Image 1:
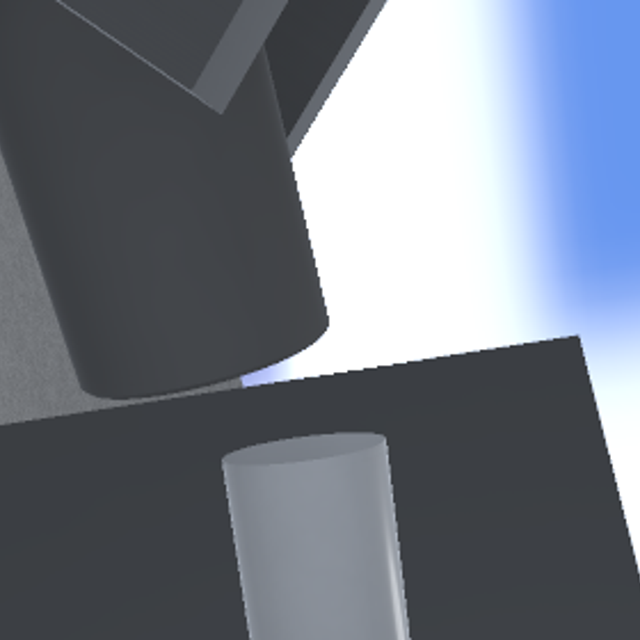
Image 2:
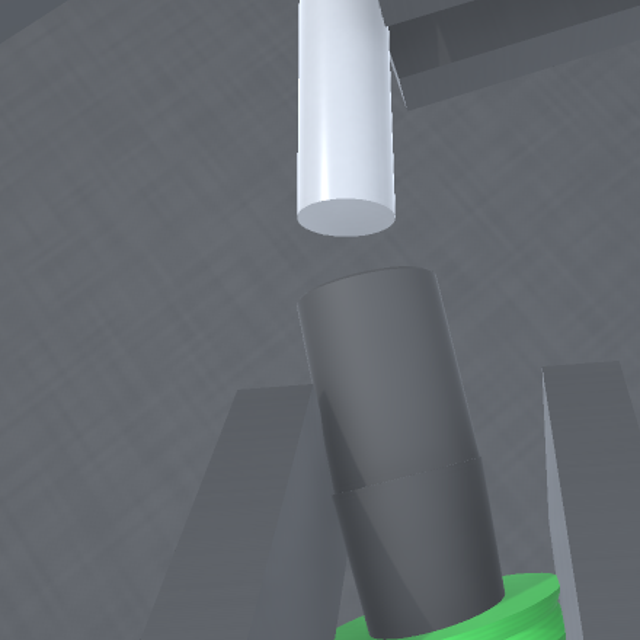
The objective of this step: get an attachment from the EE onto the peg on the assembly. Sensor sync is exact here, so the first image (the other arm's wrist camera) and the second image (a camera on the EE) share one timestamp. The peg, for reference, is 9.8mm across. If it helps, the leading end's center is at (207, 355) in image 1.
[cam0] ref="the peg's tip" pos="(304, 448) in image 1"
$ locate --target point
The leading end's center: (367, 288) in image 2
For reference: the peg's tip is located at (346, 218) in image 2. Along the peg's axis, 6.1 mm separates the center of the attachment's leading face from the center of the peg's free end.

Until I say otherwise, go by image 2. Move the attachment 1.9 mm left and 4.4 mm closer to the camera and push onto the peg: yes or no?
No. Tilt the attachment's tail end 11 degrees left and 4 degrees closer to the camera, pivoting on its leading end. Then make that move, and slide it straight on.
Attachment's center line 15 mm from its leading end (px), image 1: (127, 78)
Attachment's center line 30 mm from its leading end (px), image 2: (432, 587)
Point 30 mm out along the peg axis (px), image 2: (350, 532)
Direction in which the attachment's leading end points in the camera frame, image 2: [-0.24, -0.94, 0.23]
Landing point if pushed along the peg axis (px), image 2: (365, 234)
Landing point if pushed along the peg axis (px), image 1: (223, 460)

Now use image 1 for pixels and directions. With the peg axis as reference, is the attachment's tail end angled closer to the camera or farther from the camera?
Closer
